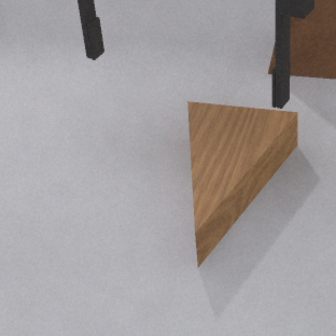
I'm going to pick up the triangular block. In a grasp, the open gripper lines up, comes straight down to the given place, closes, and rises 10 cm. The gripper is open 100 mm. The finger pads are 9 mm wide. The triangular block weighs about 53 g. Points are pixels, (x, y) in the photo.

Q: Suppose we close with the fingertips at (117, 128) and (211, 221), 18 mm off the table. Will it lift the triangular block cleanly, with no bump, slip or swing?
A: No
